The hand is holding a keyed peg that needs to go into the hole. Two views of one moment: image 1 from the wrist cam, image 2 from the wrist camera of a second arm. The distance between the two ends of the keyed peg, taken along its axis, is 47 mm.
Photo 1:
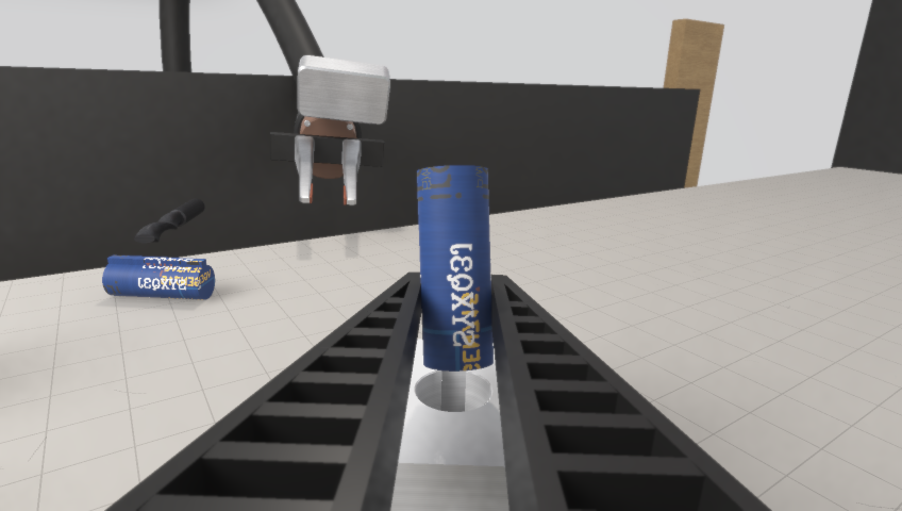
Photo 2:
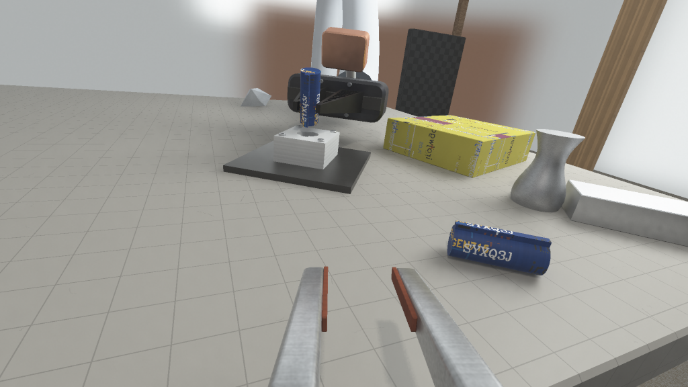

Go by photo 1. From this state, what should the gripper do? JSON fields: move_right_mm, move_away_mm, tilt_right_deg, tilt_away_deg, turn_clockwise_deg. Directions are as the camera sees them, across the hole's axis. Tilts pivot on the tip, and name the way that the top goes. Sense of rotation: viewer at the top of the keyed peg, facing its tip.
{"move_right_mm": -1.0, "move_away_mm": 4.5, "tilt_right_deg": 4, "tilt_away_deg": -16, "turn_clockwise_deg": 0}
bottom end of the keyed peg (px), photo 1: (458, 362)
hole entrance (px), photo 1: (453, 388)
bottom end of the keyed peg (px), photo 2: (309, 121)
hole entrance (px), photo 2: (307, 133)
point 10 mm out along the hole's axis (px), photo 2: (308, 123)
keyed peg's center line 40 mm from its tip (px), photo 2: (310, 79)
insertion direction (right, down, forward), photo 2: [-0.10, 0.91, 0.39]
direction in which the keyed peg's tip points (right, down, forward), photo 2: [-0.09, 0.76, 0.64]
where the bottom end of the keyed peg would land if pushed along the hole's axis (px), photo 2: (308, 132)
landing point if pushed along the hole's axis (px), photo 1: (457, 398)
